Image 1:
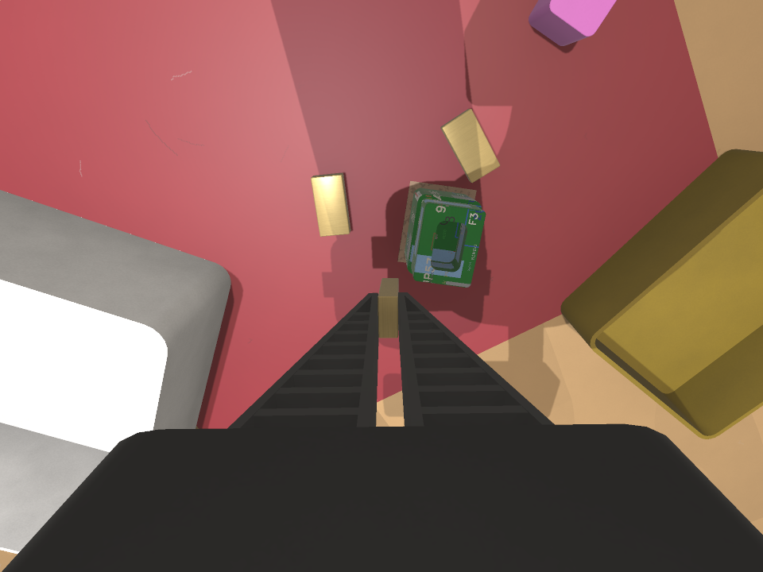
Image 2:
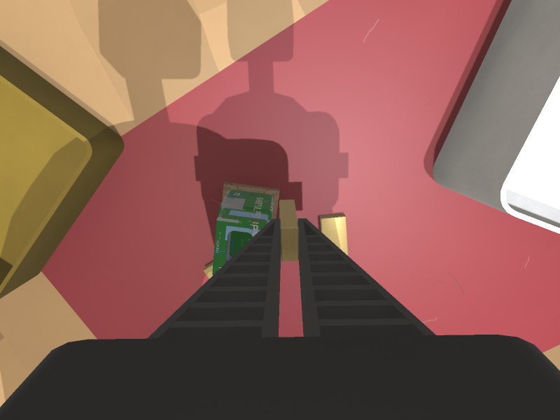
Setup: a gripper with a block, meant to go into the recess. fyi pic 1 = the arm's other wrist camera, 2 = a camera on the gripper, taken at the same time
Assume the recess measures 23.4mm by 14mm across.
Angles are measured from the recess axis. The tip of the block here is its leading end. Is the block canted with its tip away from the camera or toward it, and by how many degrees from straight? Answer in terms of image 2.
Tip toward the camera, 5°
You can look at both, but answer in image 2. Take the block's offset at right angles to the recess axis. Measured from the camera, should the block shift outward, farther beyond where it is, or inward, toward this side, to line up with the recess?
Outward
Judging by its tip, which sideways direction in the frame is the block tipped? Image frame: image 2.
Left
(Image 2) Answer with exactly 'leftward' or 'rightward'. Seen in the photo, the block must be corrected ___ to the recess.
leftward
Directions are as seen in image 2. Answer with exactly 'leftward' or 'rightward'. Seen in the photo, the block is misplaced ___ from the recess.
rightward
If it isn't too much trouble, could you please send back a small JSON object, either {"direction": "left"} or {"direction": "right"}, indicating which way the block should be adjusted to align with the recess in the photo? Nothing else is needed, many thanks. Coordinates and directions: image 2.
{"direction": "left"}
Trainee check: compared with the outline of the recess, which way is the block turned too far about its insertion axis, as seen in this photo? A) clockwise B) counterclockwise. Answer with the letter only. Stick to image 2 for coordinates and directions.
B
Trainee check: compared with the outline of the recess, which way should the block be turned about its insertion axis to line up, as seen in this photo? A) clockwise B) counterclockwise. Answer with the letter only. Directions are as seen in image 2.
A
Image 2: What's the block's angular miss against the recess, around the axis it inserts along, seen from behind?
9 degrees counterclockwise
